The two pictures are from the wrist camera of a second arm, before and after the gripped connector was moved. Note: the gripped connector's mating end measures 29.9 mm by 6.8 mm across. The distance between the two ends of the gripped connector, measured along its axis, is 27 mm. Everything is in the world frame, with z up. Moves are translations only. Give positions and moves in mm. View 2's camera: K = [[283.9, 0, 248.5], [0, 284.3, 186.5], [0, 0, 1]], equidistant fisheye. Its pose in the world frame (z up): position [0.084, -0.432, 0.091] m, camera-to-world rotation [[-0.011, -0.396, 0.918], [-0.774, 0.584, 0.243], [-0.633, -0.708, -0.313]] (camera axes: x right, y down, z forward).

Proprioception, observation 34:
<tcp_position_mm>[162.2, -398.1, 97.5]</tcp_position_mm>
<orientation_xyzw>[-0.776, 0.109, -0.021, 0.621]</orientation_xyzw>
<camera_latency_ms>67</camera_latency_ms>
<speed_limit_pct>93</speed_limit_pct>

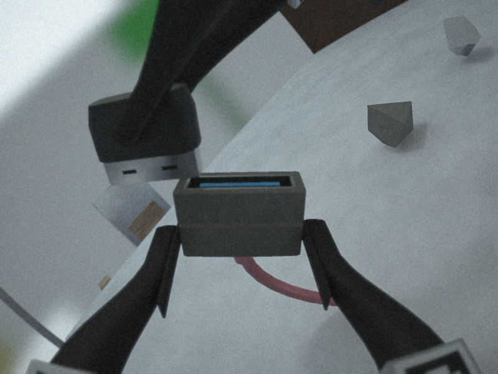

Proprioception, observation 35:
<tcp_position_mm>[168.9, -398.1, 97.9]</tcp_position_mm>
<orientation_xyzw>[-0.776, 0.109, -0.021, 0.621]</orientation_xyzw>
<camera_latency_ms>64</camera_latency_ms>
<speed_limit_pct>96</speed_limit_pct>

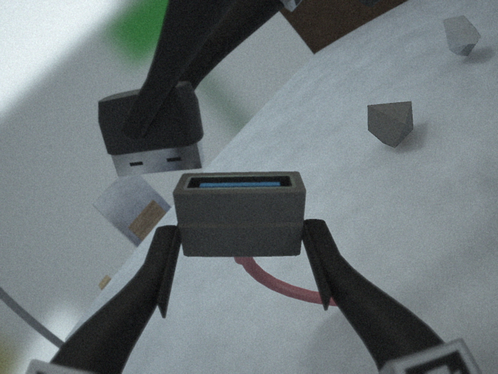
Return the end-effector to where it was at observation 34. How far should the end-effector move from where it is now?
[-6.7, 0.0, -0.4]
